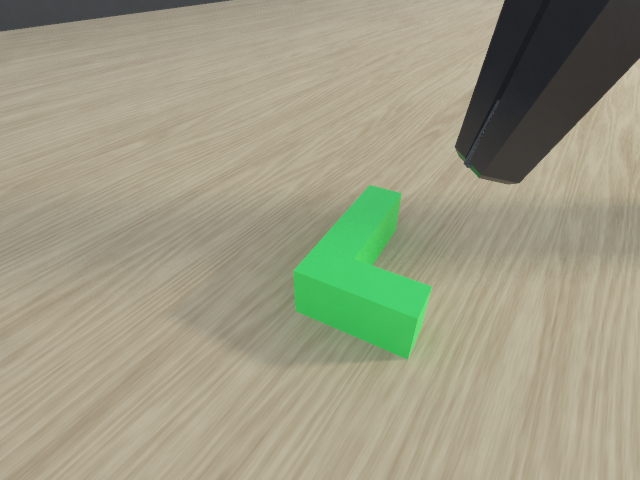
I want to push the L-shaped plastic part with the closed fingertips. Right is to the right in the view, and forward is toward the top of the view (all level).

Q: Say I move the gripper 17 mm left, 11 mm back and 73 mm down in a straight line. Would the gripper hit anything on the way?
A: Yes.
